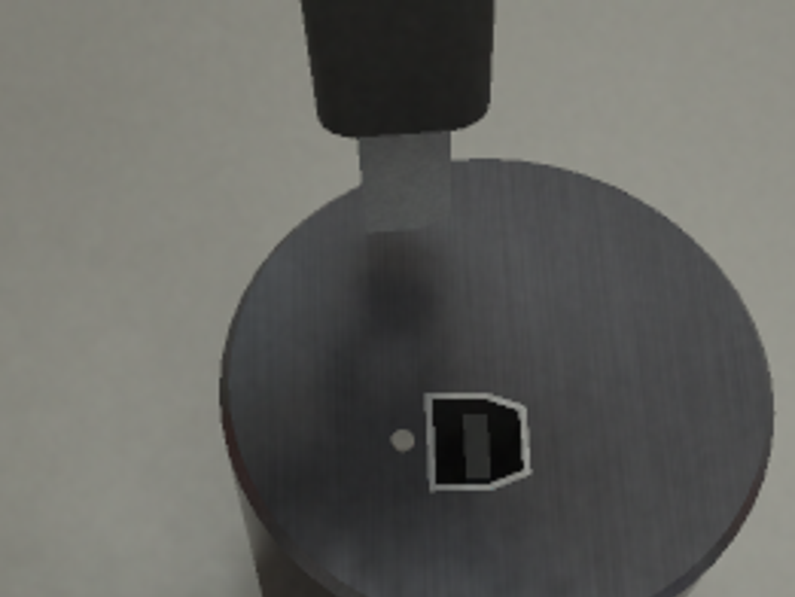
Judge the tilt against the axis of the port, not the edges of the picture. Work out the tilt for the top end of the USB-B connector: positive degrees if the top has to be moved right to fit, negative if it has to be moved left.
+5°

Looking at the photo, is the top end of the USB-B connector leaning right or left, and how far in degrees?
Left, 5°

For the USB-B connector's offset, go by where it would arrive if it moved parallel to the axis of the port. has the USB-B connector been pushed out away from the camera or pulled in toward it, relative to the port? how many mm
pushed out away from the camera, 18.9 mm

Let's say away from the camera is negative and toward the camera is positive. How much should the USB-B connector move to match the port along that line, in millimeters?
+18.9 mm

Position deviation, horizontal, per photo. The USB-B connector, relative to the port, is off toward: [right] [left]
Left

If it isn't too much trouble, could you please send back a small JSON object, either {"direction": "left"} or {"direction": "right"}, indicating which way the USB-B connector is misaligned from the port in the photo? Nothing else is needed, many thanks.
{"direction": "left"}
